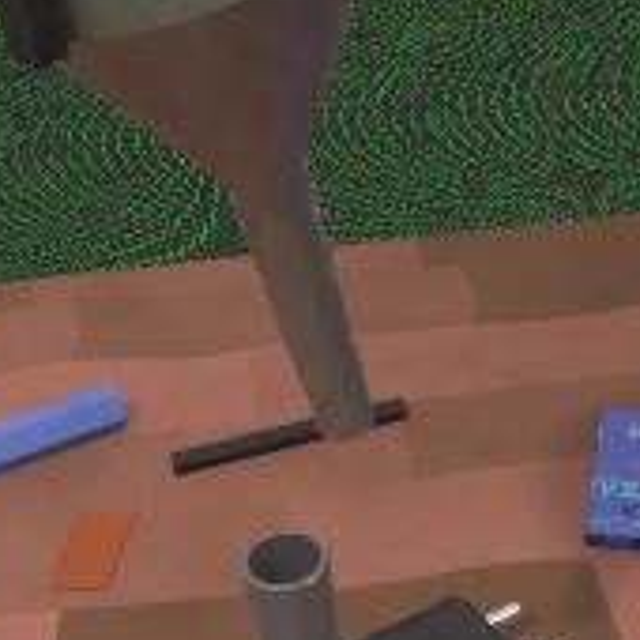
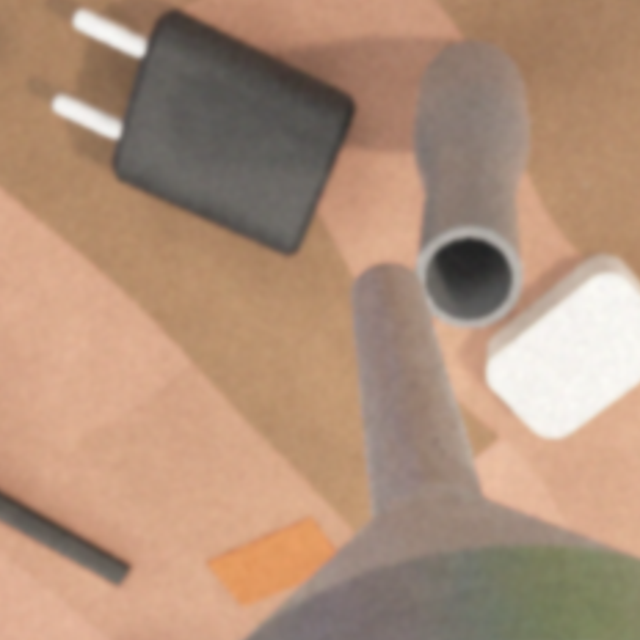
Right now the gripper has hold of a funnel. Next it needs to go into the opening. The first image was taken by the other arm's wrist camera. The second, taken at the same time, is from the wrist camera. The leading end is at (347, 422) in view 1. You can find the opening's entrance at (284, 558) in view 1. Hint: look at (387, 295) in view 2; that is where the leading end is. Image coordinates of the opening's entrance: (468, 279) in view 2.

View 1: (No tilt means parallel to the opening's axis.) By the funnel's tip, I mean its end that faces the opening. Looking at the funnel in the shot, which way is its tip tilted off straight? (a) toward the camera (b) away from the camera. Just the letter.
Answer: b
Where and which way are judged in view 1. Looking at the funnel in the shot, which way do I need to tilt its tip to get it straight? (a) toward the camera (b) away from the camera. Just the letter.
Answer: a
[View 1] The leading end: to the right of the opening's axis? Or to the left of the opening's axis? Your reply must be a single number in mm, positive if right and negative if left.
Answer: 14
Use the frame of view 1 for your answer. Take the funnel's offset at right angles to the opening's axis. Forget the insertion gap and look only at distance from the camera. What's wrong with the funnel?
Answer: Too far from the camera.
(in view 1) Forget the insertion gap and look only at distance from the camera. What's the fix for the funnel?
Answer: Move it toward the camera.
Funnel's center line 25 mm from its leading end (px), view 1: (307, 303)
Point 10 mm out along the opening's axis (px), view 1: (278, 517)
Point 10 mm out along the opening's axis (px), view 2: (468, 306)
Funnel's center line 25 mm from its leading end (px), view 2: (407, 401)
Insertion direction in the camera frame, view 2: [0.02, -0.62, 0.78]
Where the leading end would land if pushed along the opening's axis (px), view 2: (398, 221)
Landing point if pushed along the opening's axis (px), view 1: (358, 540)
